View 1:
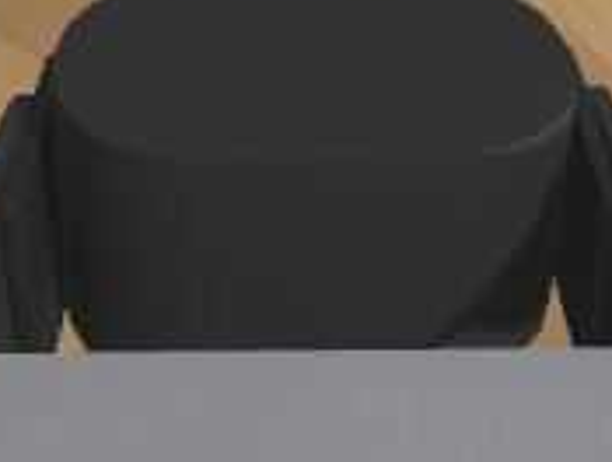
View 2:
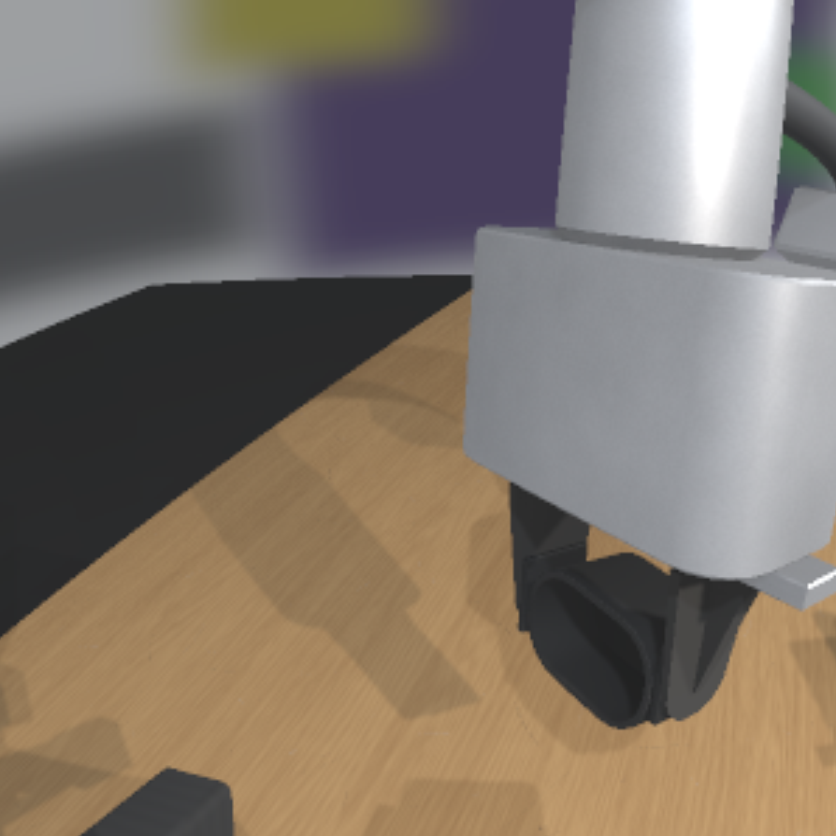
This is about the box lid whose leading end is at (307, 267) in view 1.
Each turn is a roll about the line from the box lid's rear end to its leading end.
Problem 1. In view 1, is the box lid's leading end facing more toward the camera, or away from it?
Away

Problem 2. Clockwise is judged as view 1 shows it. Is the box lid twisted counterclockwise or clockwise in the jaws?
Counterclockwise

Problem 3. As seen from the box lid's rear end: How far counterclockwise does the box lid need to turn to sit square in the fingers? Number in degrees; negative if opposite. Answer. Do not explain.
-5
